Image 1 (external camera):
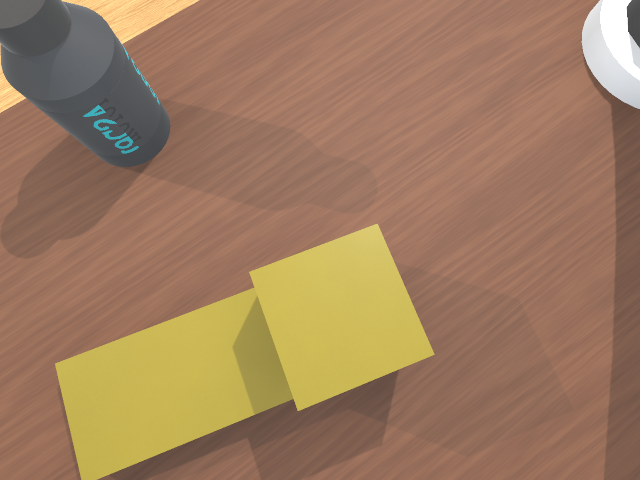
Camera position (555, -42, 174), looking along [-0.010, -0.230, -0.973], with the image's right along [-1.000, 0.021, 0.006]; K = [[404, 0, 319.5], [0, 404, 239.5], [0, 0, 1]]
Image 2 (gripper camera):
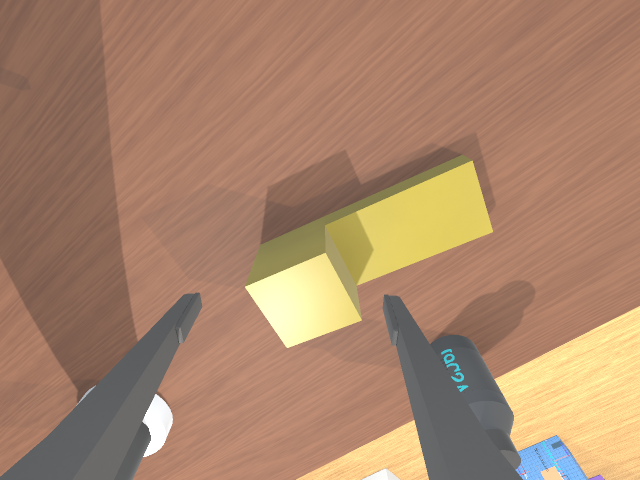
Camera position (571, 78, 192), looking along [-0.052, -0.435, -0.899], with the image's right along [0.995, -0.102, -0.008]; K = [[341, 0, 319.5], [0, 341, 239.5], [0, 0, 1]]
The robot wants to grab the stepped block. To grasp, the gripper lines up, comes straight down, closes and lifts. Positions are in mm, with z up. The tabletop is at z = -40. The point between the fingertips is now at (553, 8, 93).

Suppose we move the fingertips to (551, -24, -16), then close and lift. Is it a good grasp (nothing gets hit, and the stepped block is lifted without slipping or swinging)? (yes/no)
no

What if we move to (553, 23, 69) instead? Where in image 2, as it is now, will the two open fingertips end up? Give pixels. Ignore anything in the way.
(211, 232) and (372, 234)

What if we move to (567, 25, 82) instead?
(238, 238) and (416, 240)
